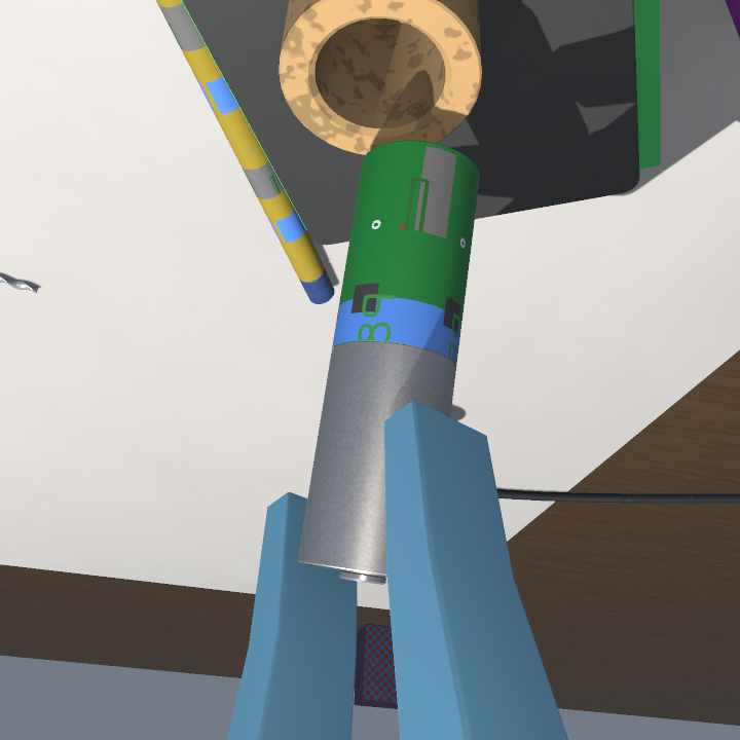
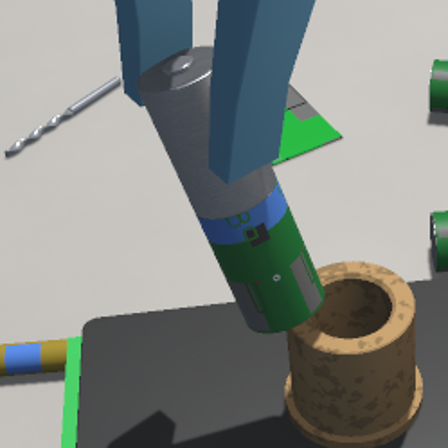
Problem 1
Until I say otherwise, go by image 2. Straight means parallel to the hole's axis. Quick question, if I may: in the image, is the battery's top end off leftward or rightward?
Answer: It is off 16° leftward.

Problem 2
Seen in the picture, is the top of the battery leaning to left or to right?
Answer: left

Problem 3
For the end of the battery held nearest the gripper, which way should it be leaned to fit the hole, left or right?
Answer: right

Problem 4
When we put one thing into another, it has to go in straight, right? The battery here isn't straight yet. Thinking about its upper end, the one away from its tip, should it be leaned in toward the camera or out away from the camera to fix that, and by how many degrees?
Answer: In toward the camera, 11 degrees.

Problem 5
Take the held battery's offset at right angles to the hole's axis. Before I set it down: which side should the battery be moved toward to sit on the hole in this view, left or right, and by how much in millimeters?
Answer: Right, 16 millimeters

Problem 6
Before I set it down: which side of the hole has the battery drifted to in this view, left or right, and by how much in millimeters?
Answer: Left, 16 millimeters

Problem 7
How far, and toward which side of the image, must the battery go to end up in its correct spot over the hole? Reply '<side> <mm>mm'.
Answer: right 16mm

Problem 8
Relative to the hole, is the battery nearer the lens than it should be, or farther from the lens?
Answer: Nearer

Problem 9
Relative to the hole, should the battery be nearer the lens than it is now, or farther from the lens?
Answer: Farther
